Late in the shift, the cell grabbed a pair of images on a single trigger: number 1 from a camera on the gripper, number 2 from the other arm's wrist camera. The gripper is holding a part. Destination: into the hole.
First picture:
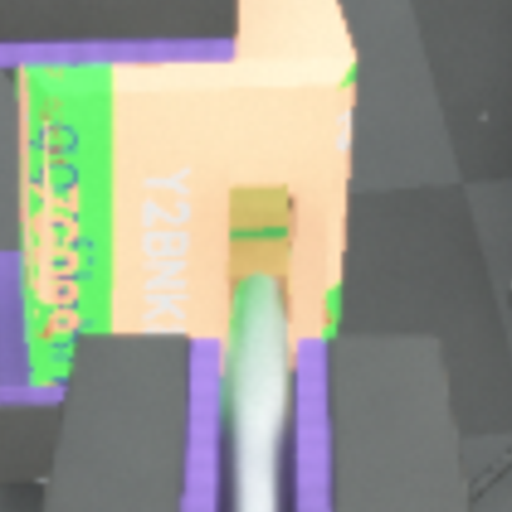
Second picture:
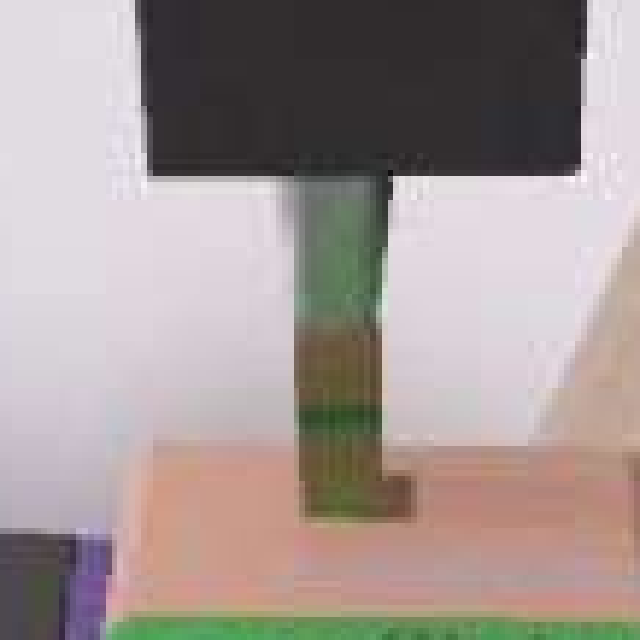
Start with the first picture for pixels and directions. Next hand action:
Tilt the part's back end 8° to the right and 3° further from the camera, pivoting on its tip. Twist it 6° clockwise, as seen from its back end. Move the part 1.7 mm further from the camera. Then push it straight in.
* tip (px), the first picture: [260, 208]
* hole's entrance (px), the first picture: [264, 223]
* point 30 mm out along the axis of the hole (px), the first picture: [326, 468]
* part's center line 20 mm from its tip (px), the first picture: [258, 361]
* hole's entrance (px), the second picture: [370, 494]
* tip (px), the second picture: [339, 491]
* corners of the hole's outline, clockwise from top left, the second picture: [327, 470], [413, 471], [413, 518], [325, 517]
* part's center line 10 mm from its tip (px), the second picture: [336, 343]
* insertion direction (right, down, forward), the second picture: [-0.03, 0.84, 0.54]
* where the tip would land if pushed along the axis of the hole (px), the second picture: [339, 498]
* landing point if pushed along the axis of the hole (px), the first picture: [259, 205]
